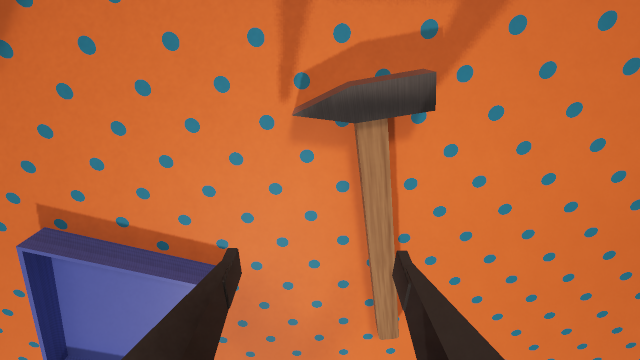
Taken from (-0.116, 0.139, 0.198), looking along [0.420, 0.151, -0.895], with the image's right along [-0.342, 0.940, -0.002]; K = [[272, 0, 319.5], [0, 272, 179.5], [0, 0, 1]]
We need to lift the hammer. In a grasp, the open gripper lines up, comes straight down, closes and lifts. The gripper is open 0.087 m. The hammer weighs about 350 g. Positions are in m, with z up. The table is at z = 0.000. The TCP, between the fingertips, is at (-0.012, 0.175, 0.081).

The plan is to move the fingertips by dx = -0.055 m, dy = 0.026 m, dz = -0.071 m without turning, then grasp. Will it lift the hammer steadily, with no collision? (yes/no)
yes

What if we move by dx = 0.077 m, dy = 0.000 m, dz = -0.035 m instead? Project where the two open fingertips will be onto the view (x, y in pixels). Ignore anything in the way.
(230, 298) and (339, 300)

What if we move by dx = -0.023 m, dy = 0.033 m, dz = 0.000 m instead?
(308, 246) and (467, 248)

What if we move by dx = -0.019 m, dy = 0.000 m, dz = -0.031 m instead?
(259, 205) and (396, 207)

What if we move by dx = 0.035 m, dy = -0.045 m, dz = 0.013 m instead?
(141, 302) and (298, 304)

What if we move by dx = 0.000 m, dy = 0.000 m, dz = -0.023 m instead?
(249, 235) and (385, 237)

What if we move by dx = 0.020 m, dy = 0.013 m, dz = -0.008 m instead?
(256, 280) and (394, 282)

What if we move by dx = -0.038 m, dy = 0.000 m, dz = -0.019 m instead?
(264, 189) and (416, 191)

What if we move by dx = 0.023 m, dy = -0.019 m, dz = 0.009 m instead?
(193, 292) and (348, 294)
